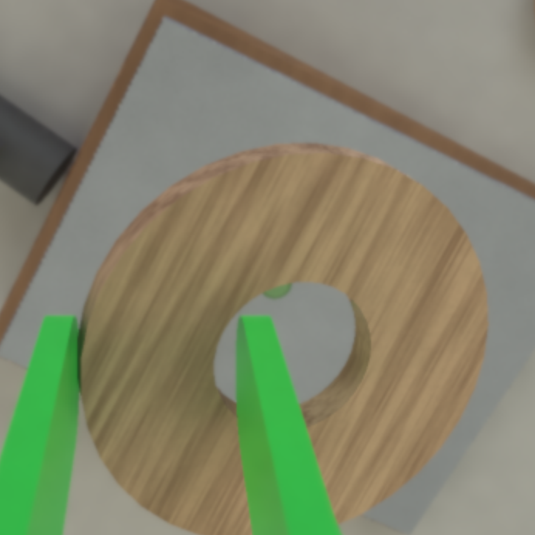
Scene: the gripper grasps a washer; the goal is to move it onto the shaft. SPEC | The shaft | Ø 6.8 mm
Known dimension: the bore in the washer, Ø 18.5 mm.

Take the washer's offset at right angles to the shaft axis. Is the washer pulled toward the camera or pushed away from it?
pulled

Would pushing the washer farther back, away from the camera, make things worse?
No

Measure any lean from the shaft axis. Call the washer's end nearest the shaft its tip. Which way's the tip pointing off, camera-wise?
Toward the camera.

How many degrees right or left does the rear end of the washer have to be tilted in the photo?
11° left.

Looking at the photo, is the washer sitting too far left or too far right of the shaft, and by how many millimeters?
Too far left, 1.5 mm

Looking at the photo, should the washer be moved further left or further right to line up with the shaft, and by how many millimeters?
Further right, 1.5 mm

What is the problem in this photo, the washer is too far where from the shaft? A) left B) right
A
